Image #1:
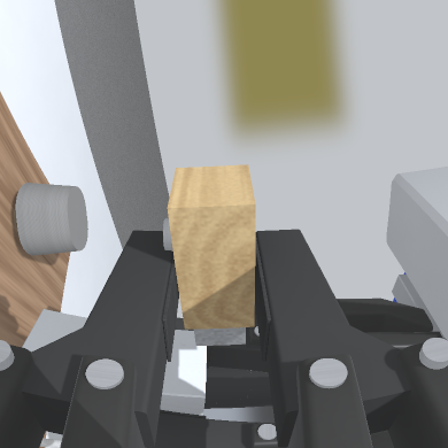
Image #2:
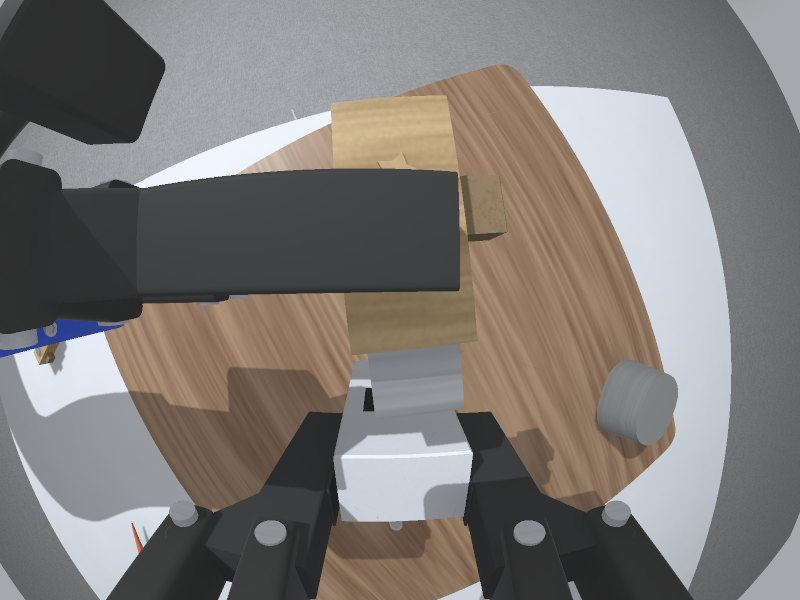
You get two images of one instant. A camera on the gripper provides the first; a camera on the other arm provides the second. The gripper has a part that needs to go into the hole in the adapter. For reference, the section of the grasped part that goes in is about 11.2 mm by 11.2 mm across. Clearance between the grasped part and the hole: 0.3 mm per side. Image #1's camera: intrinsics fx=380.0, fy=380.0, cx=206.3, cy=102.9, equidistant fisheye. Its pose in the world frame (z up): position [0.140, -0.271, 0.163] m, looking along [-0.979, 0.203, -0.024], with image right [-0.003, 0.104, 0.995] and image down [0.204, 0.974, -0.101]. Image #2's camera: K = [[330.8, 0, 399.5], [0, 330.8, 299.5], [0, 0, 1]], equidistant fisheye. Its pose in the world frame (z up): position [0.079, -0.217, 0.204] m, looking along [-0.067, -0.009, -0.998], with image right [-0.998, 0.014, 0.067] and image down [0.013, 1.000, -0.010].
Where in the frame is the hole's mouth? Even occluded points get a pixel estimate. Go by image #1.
[119, 356]
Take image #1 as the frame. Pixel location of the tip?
[220, 328]
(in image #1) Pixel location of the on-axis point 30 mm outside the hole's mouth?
[111, 266]
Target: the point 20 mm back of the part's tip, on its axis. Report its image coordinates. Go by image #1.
[217, 268]
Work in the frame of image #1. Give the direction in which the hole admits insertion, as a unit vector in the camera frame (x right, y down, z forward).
[-0.07, 0.98, 0.20]
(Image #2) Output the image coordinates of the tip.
[416, 400]
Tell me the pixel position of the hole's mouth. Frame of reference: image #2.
[391, 398]
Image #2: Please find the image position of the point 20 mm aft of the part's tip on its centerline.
[402, 257]
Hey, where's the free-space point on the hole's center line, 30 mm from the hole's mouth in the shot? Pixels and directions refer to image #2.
[390, 260]
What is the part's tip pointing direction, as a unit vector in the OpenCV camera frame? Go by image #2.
[0.10, 0.99, 0.04]
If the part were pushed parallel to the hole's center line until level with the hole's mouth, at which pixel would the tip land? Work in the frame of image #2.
[415, 464]
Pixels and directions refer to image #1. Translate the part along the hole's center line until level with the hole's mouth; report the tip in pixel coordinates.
[216, 357]
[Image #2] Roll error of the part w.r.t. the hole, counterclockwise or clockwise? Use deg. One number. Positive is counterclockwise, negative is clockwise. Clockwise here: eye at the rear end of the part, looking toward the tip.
0.0
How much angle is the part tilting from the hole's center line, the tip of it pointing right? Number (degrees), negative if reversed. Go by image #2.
5.6
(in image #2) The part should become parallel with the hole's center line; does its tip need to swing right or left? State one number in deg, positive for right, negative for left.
-5.6
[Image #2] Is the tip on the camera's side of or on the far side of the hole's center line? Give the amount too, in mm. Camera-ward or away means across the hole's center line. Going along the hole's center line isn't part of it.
24.0 mm to the camera's side
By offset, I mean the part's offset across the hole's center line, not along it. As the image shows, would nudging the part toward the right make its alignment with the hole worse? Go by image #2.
Yes
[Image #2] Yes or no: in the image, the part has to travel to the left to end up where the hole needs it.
Yes
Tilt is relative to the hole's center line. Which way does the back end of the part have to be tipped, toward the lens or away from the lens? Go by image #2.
Toward the lens
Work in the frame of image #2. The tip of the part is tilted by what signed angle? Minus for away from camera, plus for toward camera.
+6.9°
